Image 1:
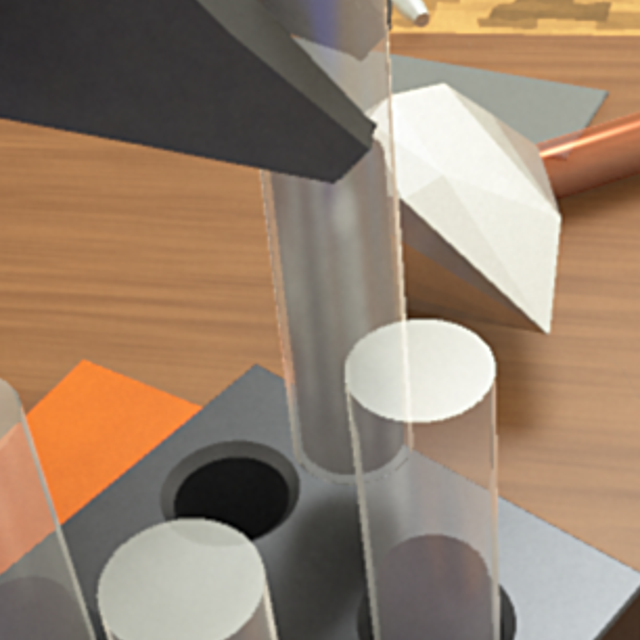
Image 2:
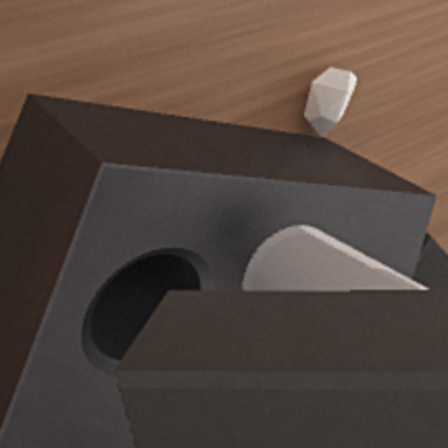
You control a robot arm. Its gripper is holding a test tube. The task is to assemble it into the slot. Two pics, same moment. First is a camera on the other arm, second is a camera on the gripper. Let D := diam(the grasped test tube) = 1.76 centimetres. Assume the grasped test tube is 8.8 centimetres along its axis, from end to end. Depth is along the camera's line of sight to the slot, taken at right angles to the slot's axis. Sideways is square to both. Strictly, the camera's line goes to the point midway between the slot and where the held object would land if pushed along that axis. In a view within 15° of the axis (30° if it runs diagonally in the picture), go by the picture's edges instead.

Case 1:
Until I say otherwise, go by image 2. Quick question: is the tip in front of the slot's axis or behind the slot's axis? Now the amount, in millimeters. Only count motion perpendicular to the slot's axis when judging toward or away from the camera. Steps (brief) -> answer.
Image 2: tip at x=287, y=273, slot at x=151, y=310
Image 1: tip at x=353, y=449, slot at x=229, y=491
Let g be the gap along the axis, d the offset away from image 2's camera, and s the offset downward in image 2
s ≈ -18.7 mm
In image 2 it looks 11.4 mm out along the axis: 0.56 g + 0.83 d + 0.08 s = 11.4
In image 1 it looks 2.5 mm out along the axis: 0.68 g - 0.73 d - 0.05 s = 2.5
Solving: g = 11.0 mm, d = 8.1 mm
=> Behind, 8.1 mm
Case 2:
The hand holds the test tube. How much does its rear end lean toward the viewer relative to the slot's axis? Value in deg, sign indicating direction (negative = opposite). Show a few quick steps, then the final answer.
If it were straight, the test tube would be seen about 38° from end-on
It's seen about 33° from end-on
Its rear end leans 38 - 33 = 5° toward the viewer, so its tip points away from the viewer
=> 5
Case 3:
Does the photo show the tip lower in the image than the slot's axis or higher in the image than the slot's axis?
Higher
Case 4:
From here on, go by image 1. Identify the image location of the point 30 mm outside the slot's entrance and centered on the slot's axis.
x=201, y=350
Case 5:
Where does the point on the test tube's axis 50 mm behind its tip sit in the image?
x=326, y=149
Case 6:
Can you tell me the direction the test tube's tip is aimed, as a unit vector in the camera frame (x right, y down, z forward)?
[0.12, 0.83, 0.55]
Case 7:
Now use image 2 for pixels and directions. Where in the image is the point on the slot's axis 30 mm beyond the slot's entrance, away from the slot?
x=222, y=396
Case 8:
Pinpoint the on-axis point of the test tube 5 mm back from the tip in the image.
x=300, y=281
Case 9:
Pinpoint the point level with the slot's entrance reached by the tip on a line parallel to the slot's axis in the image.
x=260, y=251
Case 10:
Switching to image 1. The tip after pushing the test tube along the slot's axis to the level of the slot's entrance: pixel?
x=359, y=499
